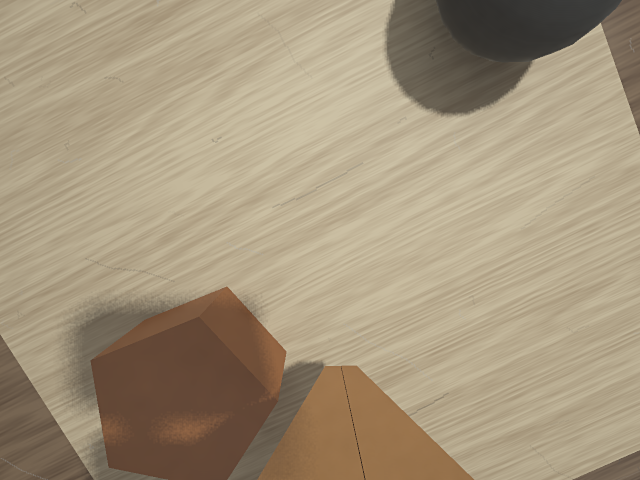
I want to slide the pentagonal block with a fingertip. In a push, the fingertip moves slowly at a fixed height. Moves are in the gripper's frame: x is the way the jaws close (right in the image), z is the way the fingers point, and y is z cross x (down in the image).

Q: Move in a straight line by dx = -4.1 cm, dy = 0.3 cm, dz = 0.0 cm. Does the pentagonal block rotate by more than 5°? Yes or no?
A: No

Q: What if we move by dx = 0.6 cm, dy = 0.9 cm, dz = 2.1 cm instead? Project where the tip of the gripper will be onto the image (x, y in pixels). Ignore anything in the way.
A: [351, 374]
